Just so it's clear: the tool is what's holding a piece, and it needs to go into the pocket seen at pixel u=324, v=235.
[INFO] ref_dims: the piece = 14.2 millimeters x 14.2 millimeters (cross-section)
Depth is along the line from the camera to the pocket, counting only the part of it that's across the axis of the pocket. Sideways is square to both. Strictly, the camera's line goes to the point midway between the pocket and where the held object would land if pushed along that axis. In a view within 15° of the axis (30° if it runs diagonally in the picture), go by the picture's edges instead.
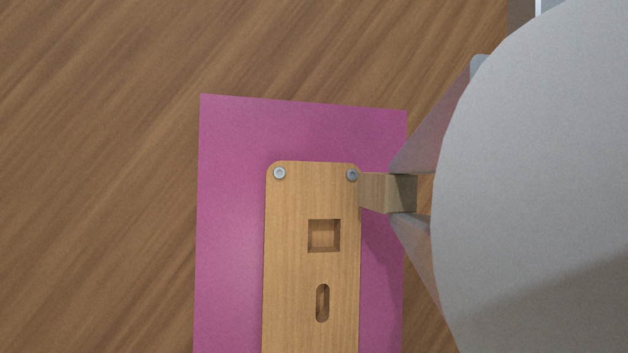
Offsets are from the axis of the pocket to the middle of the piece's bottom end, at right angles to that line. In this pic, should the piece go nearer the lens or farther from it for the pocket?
Nearer
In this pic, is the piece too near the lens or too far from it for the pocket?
Too far
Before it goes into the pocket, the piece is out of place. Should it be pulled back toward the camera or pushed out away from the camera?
Pulled back
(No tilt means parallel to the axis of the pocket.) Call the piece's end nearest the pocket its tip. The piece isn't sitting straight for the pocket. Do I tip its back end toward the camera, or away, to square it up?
Toward
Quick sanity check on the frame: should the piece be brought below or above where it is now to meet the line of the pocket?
Below
